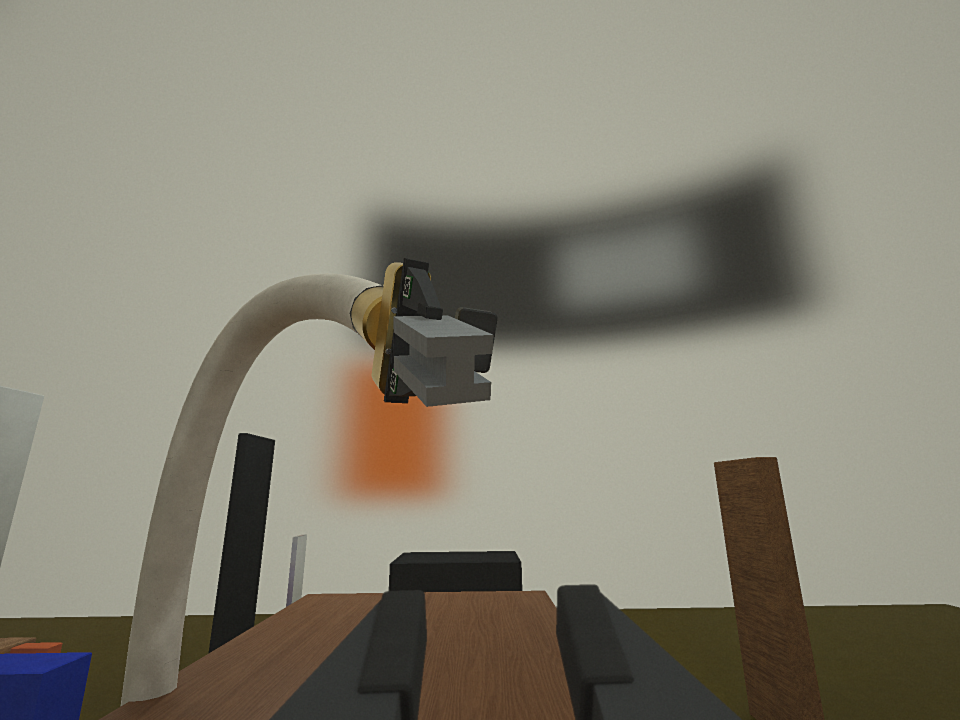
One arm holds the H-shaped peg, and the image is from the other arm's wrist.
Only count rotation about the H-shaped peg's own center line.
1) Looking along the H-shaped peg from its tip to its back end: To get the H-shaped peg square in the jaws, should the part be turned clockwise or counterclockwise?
Clockwise

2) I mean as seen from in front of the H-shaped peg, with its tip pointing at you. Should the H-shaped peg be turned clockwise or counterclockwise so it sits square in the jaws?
Clockwise

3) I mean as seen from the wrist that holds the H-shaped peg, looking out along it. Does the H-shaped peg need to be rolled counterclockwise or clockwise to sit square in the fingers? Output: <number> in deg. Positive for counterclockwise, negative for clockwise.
+9
